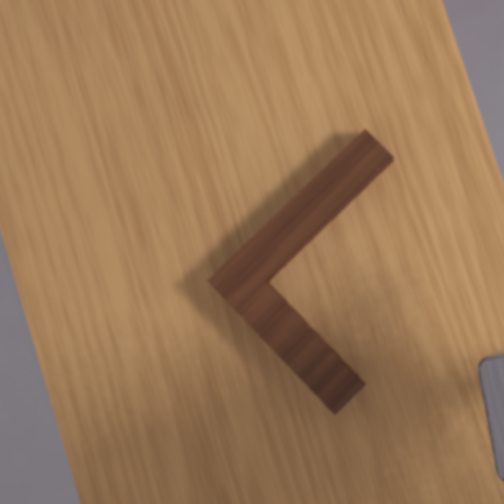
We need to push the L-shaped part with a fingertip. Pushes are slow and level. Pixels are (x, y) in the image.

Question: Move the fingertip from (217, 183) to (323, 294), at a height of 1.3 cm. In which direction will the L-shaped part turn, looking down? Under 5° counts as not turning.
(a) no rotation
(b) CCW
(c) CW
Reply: a
